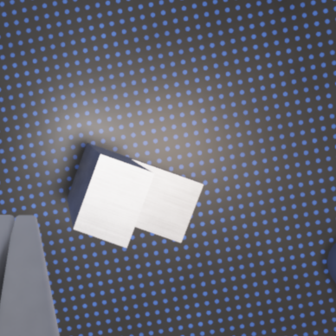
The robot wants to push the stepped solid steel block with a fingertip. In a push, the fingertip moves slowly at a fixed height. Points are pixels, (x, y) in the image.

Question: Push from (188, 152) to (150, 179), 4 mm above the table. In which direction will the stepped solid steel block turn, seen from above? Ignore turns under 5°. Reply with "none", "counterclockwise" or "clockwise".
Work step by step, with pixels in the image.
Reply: In the image, it goes mostly left.
The center of mass is at (116, 190). Projected to the push's height, it's at (110, 183).
The push's line passes below the center of mass.
Pushing left, below the center of mass, turns it clockwise.
Answer: clockwise
